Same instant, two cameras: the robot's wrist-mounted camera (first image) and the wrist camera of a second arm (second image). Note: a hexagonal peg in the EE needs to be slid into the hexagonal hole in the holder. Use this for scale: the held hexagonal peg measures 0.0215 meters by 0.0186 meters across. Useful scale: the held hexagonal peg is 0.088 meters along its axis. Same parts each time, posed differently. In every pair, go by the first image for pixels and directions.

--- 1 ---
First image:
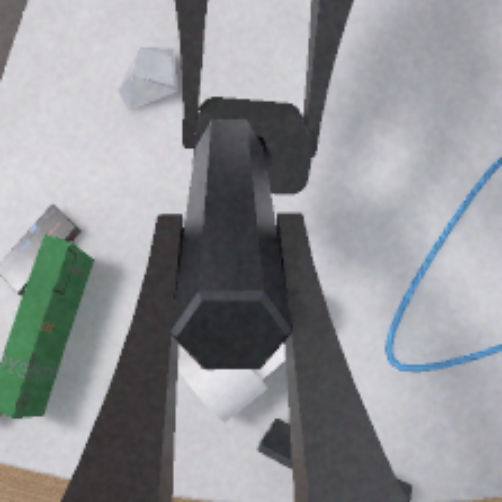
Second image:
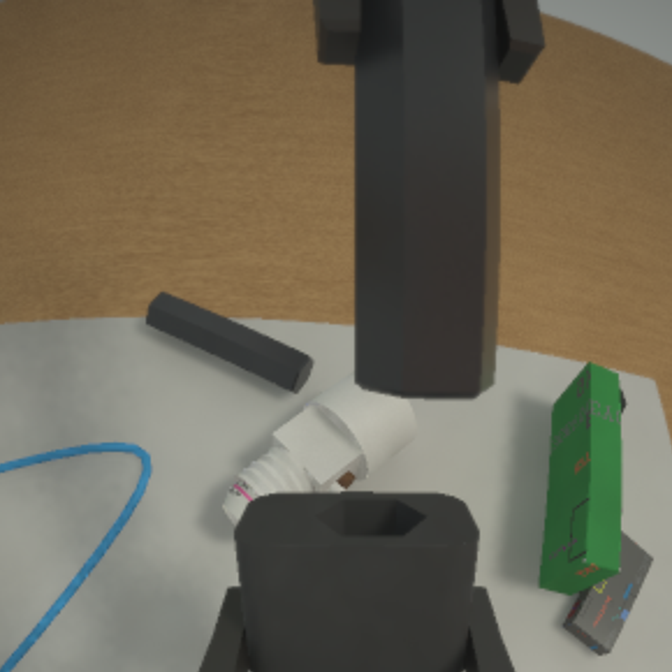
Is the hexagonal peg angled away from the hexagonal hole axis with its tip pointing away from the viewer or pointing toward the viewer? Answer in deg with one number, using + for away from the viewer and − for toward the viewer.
0
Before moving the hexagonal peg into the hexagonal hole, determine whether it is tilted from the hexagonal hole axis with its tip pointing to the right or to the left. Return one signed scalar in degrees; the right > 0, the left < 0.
0
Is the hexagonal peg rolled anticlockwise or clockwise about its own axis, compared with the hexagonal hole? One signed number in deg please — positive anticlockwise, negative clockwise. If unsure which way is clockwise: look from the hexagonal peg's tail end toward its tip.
6
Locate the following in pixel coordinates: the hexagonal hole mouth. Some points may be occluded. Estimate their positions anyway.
(245, 158)
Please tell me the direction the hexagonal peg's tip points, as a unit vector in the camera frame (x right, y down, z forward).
[0.00, -0.41, 0.91]

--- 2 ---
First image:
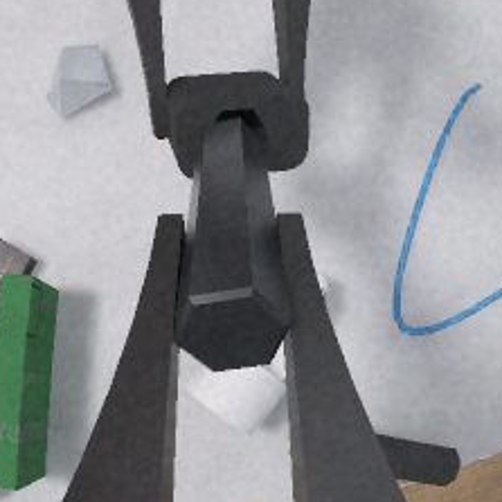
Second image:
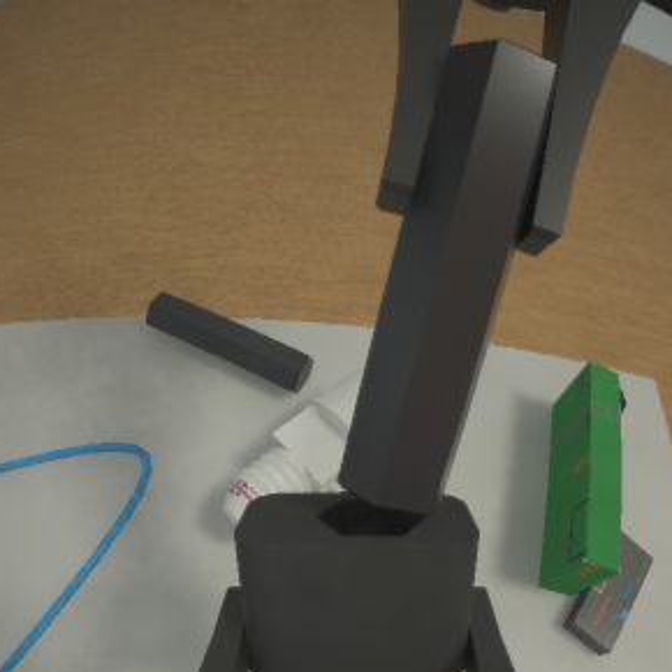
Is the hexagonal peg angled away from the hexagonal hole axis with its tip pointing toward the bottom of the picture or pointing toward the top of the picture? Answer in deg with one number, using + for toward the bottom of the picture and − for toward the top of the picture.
0
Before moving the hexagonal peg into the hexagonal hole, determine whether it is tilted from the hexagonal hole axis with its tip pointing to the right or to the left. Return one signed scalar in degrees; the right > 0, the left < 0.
13
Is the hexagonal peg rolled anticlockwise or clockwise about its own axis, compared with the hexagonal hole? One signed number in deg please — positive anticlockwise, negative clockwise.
11
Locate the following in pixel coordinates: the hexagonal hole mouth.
(237, 137)
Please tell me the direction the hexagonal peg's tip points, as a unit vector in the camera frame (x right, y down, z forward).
[0.00, -0.41, 0.91]
